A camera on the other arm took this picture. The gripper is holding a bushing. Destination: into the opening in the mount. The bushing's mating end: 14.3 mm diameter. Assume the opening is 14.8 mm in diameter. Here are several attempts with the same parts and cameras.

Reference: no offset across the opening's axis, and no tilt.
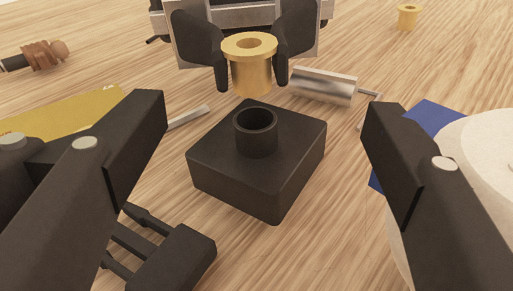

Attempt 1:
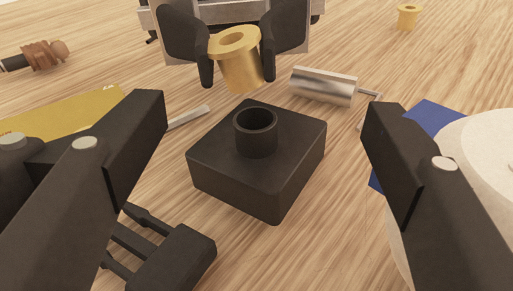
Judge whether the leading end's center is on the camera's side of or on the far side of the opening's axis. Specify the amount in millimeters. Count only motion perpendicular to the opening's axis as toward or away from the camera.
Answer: camera's side, 1 mm
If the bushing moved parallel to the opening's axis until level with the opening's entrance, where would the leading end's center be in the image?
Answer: (250, 119)
